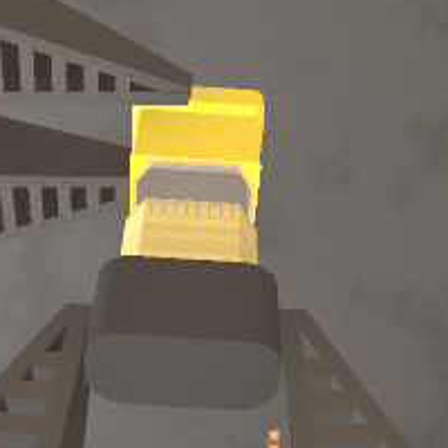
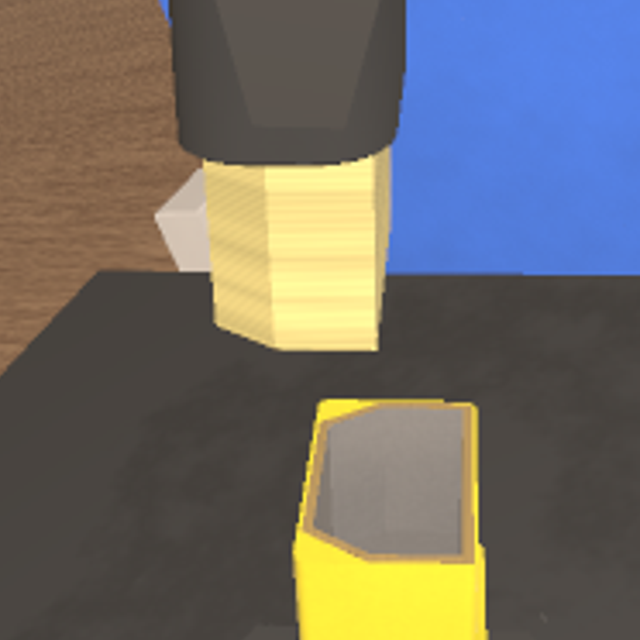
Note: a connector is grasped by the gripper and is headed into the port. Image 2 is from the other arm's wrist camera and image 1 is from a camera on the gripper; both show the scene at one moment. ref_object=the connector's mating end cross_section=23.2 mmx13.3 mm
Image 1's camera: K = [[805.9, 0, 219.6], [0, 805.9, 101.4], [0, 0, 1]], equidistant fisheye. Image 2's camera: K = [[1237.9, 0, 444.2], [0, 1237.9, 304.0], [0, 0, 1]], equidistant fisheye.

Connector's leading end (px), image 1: (190, 229)
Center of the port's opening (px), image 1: (193, 191)
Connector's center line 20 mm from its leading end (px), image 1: (186, 309)
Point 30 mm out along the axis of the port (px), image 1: (187, 294)
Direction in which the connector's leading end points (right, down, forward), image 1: [0.01, -0.52, 0.86]
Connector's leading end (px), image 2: (307, 282)
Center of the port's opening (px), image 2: (391, 475)
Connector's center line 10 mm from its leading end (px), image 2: (303, 176)
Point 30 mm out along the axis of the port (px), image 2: (389, 182)
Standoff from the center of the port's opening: 20.5 mm
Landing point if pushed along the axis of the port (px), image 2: (316, 474)
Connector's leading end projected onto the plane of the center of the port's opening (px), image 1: (194, 162)
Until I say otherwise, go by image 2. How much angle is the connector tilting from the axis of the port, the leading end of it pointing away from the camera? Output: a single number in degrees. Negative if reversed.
0.0
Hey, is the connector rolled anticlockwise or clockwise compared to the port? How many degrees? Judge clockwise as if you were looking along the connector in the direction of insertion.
0.0°
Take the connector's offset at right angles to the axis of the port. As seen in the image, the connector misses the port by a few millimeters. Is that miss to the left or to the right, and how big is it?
To the left, 7.2 mm
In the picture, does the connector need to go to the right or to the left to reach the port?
It needs to go to the right.
